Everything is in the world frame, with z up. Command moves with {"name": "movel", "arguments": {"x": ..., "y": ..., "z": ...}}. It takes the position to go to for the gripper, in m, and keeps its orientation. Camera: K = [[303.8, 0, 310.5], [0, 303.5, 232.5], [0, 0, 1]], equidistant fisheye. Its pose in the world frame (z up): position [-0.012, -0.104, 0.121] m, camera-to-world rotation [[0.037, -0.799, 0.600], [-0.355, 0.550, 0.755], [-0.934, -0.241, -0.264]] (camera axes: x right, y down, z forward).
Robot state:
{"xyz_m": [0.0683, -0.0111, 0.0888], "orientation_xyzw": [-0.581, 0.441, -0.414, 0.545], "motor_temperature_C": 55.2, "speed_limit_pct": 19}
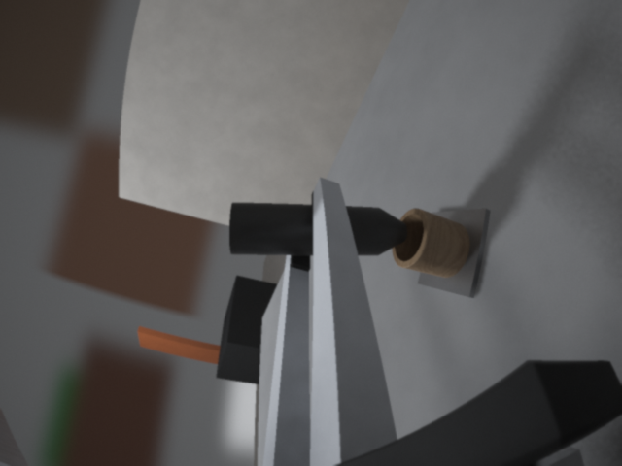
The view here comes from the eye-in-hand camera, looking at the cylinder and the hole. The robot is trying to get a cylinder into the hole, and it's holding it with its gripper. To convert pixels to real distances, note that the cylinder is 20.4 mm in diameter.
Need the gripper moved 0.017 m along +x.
{"name": "movel", "arguments": {"x": 0.0853, "y": -0.0111, "z": 0.0888}}
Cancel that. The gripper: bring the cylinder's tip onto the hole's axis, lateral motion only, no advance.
{"name": "movel", "arguments": {"x": 0.0673, "y": -0.0100, "z": 0.0888}}
